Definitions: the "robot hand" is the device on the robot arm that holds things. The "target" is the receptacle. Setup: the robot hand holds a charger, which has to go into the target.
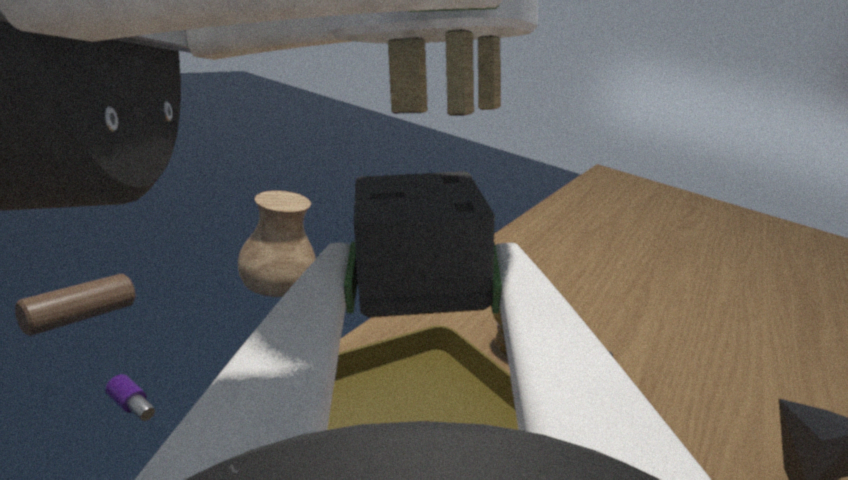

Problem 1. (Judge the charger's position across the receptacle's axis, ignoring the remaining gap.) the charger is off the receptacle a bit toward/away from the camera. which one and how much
away, 4.7 mm
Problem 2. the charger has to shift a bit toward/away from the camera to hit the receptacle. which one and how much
toward, 4.7 mm
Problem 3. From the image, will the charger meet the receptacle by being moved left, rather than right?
Yes
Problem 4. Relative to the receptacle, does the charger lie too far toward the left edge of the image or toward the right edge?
It lies too far toward the right edge.
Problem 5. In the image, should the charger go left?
Yes
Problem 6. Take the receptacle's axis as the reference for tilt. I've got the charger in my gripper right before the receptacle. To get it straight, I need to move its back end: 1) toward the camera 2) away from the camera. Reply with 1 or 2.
1
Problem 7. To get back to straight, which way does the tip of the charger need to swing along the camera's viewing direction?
Away from the camera
